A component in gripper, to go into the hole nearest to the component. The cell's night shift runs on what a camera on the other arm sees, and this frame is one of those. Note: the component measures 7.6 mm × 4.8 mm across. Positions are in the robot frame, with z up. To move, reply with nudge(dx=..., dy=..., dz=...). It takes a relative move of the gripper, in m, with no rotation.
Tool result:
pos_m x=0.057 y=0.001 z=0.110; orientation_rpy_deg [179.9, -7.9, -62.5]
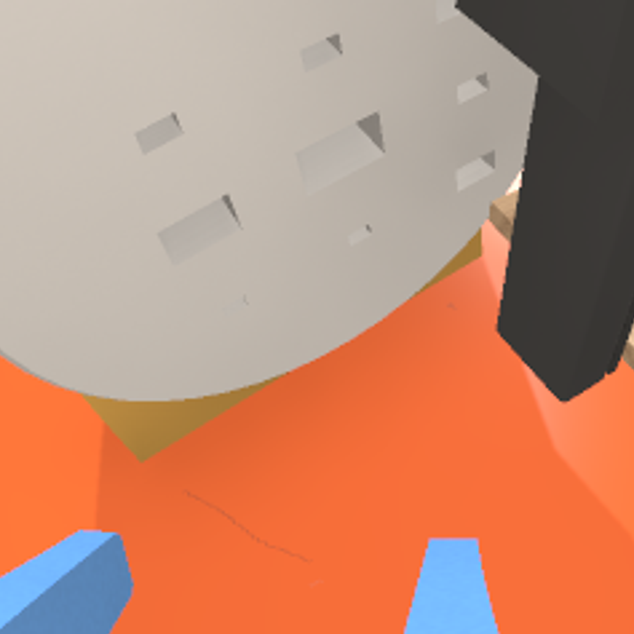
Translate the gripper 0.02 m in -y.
nudge(dx=0.000, dy=-0.020, dz=0.000)
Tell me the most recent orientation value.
[179.9, -7.9, -62.5]
